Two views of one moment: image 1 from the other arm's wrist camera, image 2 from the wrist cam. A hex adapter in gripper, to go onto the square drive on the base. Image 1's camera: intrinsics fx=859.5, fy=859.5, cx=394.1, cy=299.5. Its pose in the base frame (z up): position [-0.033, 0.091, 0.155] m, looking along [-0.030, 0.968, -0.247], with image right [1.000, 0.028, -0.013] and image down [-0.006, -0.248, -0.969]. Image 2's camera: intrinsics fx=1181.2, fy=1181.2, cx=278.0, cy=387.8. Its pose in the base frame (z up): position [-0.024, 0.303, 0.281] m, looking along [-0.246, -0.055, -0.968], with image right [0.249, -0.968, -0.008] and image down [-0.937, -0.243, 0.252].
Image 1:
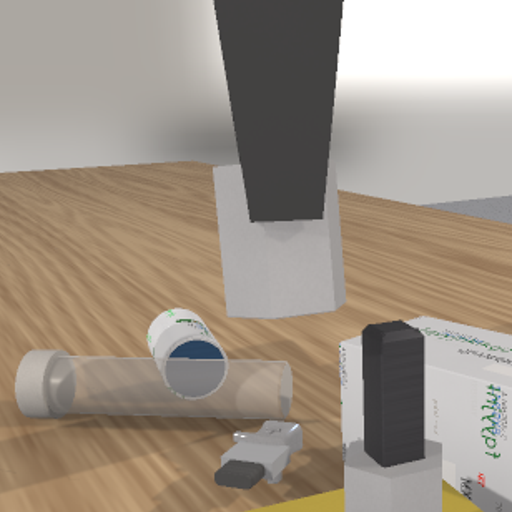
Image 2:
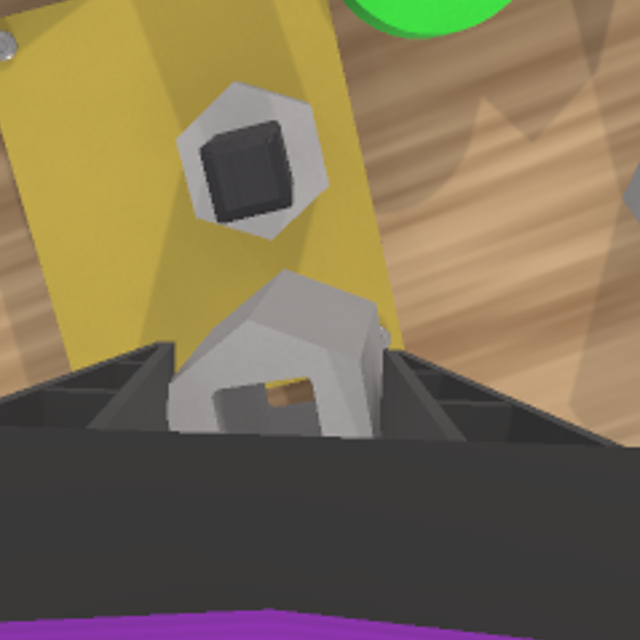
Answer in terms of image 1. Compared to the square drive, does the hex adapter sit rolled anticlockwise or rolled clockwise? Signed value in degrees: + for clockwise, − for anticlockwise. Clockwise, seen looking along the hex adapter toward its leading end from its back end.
3
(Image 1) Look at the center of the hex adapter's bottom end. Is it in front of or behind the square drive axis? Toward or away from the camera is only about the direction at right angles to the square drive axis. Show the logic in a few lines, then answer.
Leading end at (288, 309), square drive at (392, 326)
Gap along the axis ≈ 8.7 mm
Pushed straight on, it lands at (290, 344)
Its miss has a component of 14.9 px toward the viewer
Scale that way ≈ 1.14 px/mm
Offset = 14.9 / 1.14 = 13.1 mm
Answer: in front
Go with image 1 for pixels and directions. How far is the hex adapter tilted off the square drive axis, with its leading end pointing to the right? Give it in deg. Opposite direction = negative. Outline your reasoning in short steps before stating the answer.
Leading end at (288, 309)
20 mm back along its center line: (281, 226)
If it were straight, that would be at (284, 227)
The difference has a component of 4.2 px to the left
At about 4.26 px/mm, that's 4.2 / 4.26 = 1.0 mm
Its back end leans asin(1.0 / 20) = 3° that way, so its leading end points to the right
Answer: 3
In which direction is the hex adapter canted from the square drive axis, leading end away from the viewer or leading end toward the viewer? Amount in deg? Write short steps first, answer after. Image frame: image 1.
If it were straight, the hex adapter would be seen about 75° from end-on
It's seen about 82° from end-on
Its back end leans 82 - 75 = 7° away from the viewer, so its leading end points toward the viewer
Answer: 7° toward
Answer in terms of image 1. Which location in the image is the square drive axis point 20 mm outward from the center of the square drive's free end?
(391, 250)
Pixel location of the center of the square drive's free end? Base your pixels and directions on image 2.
(246, 177)
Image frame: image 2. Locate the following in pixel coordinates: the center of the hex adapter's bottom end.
(302, 361)
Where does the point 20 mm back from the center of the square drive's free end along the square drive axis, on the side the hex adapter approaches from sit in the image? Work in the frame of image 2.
(241, 189)
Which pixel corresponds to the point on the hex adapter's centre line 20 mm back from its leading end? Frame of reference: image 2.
(285, 398)
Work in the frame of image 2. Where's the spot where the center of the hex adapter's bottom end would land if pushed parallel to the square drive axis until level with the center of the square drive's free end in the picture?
(301, 349)
